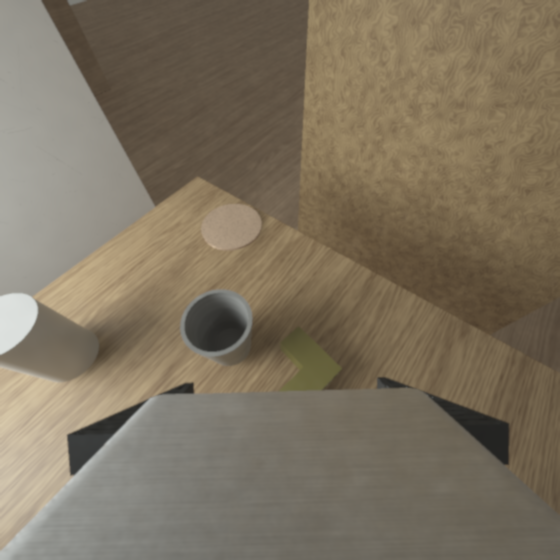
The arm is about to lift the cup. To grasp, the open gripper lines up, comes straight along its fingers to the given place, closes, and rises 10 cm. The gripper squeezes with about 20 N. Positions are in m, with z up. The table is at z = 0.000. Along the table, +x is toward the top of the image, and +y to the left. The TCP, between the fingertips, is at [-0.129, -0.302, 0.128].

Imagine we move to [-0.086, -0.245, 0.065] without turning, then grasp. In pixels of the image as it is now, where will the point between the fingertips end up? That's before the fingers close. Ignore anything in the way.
[217, 347]

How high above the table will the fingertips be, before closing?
0.065 m

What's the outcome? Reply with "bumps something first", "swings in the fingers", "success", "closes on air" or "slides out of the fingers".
slides out of the fingers
